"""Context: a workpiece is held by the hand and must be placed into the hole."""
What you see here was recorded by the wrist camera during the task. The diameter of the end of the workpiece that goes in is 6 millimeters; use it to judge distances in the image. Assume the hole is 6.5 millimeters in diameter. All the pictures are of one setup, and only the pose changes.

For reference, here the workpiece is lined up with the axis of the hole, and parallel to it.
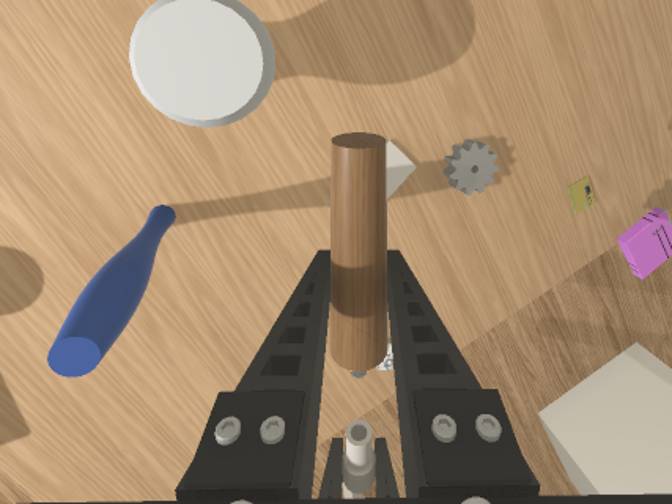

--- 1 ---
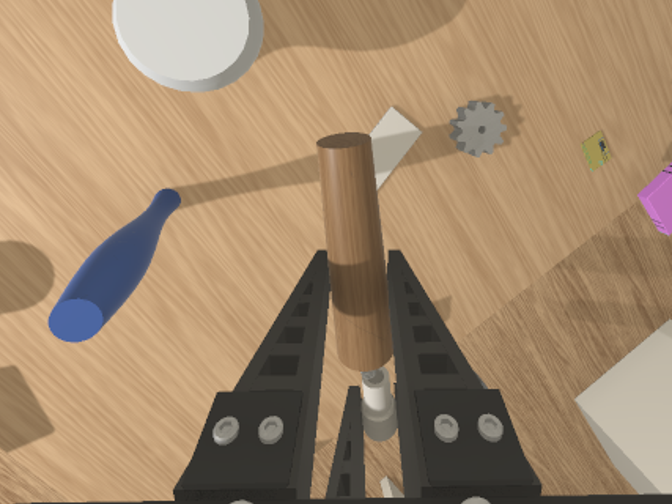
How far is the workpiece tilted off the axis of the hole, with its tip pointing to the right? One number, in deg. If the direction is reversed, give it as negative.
0
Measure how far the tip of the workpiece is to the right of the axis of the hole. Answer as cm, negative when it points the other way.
-0.24
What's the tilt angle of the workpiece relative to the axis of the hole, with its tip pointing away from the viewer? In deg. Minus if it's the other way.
0
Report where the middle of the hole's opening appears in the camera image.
(375, 376)
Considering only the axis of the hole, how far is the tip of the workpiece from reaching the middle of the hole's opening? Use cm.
0.20 cm

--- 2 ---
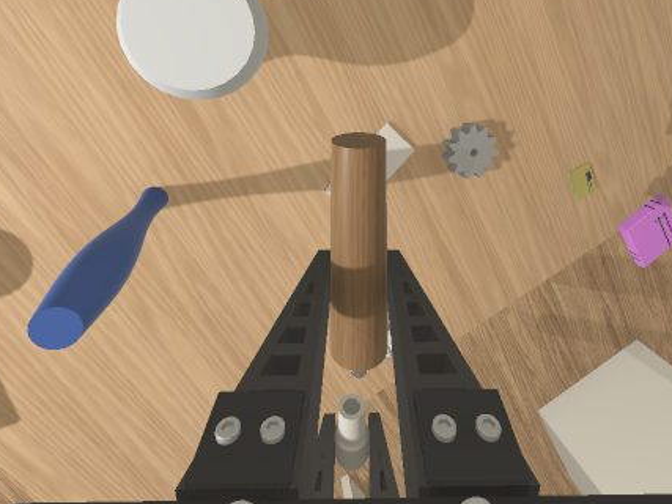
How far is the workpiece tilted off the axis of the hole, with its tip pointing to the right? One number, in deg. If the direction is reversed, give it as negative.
0
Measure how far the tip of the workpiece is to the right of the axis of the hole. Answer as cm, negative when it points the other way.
0.27
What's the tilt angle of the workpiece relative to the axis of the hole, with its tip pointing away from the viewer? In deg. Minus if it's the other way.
0
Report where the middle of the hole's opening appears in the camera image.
(351, 406)
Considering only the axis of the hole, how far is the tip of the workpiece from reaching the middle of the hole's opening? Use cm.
1.43 cm

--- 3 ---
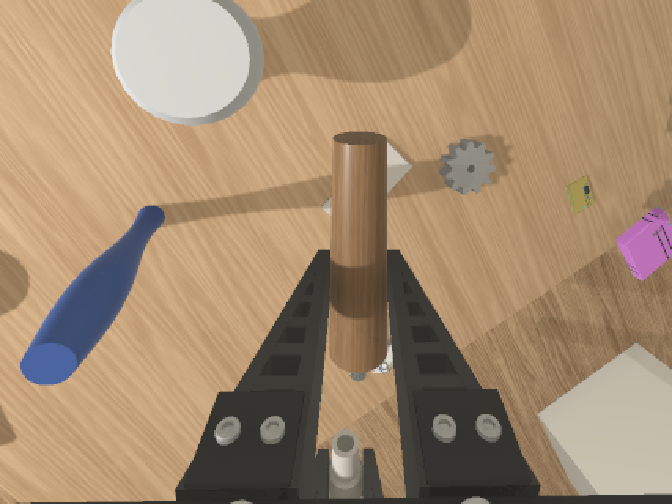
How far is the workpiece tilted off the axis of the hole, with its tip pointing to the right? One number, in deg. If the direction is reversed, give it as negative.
0
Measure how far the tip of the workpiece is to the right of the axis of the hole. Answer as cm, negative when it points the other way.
0.49
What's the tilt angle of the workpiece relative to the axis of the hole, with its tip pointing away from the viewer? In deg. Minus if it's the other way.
-2
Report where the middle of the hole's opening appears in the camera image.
(345, 443)
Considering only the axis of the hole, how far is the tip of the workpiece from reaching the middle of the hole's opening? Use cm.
2.74 cm

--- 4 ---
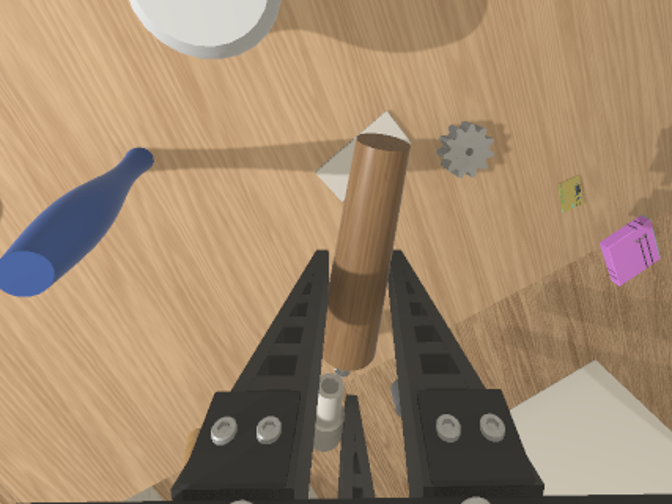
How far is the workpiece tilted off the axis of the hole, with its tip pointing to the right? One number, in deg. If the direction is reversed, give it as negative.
-2
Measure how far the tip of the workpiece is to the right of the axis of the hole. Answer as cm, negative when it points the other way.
0.37
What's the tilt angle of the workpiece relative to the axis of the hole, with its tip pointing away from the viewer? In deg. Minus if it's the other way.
0
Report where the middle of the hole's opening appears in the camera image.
(330, 385)
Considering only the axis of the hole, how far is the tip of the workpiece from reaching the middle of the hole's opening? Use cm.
0.28 cm

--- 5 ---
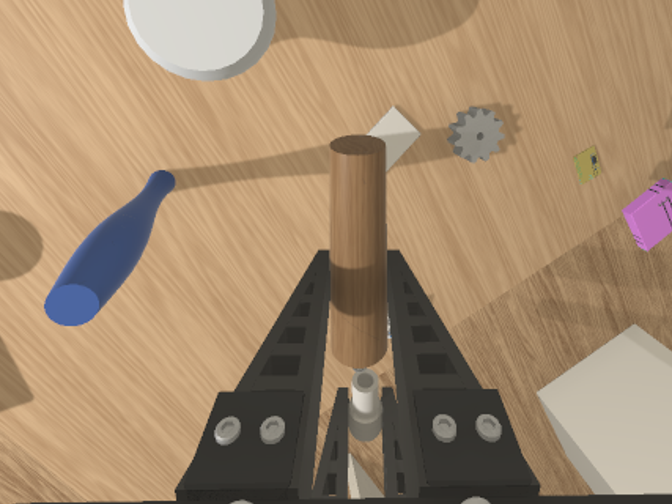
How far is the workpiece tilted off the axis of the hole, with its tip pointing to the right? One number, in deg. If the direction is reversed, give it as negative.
0
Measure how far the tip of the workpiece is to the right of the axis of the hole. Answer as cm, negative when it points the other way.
-0.23
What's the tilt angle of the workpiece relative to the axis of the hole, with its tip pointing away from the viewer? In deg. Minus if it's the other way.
2
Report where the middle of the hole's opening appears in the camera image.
(365, 380)
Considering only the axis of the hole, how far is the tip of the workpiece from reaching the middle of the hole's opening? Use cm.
0.68 cm

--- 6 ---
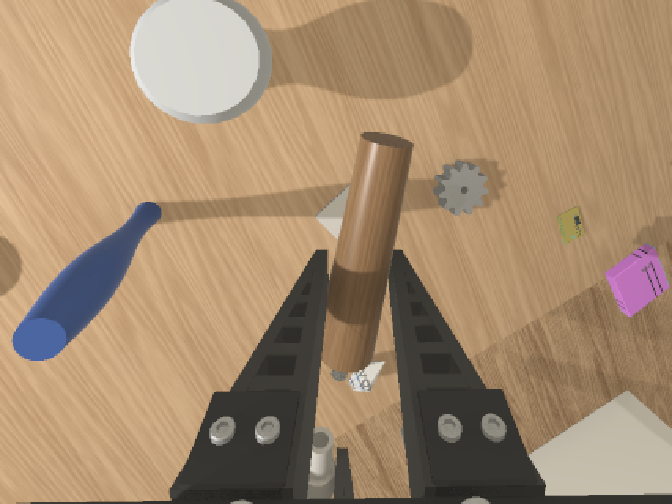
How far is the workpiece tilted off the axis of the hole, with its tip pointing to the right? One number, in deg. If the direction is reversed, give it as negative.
-6
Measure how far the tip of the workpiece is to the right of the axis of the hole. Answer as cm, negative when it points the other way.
0.54
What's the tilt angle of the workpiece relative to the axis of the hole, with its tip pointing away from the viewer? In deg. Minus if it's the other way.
1
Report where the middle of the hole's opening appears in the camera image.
(320, 439)
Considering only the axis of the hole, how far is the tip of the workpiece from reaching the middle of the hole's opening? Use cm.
3.02 cm

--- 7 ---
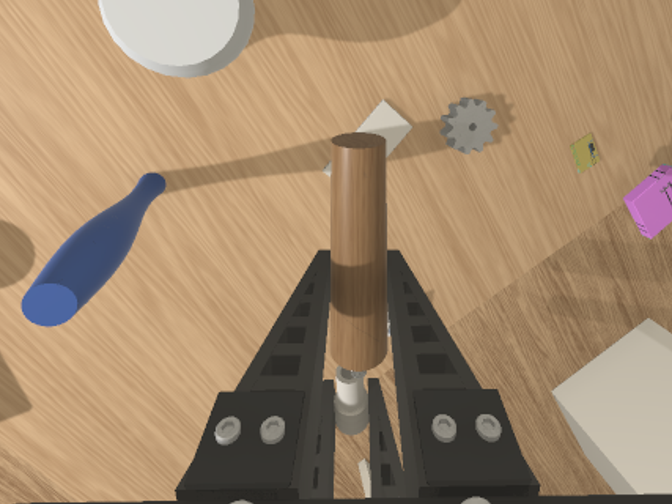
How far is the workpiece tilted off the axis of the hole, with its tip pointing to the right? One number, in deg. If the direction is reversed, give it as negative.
-3
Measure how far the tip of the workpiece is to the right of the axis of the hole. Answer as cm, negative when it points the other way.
0.34
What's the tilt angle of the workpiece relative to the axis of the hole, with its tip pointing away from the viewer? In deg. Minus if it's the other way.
-1
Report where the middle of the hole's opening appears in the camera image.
(349, 371)
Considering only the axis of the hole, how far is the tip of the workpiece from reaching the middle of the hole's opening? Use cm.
0.03 cm
